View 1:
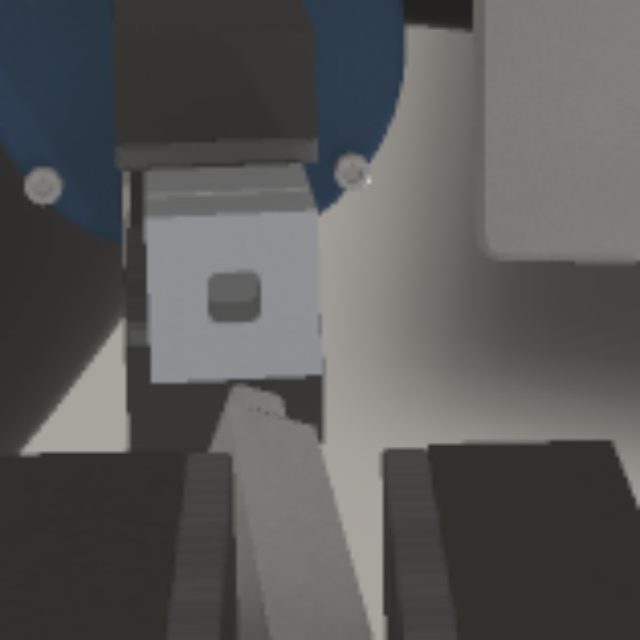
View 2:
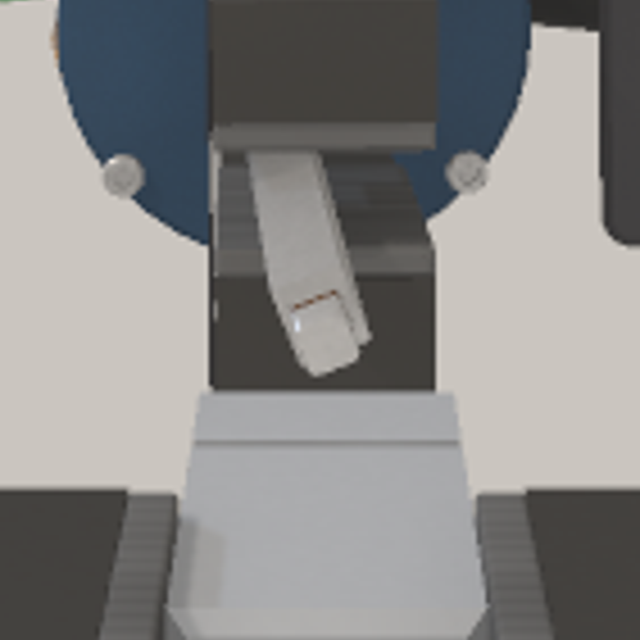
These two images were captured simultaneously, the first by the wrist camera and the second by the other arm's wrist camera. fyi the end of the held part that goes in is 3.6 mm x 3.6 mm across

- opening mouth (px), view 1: (234, 297)
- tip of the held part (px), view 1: (250, 412)
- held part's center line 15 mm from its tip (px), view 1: (274, 531)
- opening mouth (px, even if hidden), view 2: (326, 511)
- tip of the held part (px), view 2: (327, 346)
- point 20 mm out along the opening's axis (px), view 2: (326, 369)
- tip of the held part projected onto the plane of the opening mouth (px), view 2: (327, 512)
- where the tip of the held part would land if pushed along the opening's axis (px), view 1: (233, 297)

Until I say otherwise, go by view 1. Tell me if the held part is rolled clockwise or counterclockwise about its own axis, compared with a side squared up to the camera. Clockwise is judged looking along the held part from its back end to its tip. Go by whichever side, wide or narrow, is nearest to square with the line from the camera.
clockwise

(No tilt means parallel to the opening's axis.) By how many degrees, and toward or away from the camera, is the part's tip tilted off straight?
5.3 degrees, toward the camera.

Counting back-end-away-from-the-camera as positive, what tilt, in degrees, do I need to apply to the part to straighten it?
-5.3 degrees

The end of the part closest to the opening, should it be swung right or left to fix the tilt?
It should be swung right.

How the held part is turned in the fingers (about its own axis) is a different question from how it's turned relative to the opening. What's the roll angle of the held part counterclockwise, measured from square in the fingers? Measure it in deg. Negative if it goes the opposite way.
-21.1

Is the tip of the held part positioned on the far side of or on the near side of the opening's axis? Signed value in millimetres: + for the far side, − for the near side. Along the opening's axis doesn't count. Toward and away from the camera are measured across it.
-0.1

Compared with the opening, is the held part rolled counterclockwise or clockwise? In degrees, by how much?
20.7 degrees clockwise
